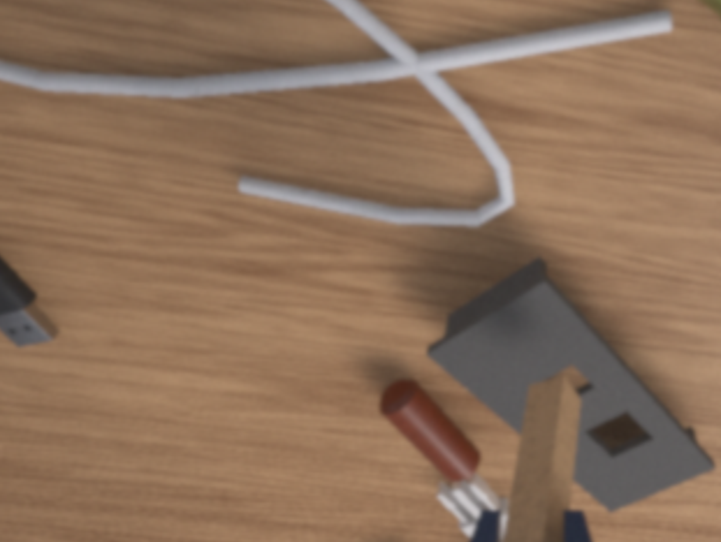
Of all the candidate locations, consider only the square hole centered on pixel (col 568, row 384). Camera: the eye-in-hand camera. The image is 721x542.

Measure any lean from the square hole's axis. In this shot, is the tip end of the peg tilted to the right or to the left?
It's tilted to the right.

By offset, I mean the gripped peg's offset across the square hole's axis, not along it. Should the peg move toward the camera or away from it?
away

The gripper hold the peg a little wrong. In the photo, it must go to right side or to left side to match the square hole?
Right side

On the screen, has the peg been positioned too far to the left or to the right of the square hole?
It has been positioned too far to the left.

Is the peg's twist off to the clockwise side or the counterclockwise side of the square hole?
clockwise

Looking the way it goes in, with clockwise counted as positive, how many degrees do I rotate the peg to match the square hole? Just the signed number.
-10

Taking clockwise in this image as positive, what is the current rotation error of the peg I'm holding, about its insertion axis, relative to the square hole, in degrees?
+10°

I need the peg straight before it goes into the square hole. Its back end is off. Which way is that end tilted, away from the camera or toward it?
Away from the camera.

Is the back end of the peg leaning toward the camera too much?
No
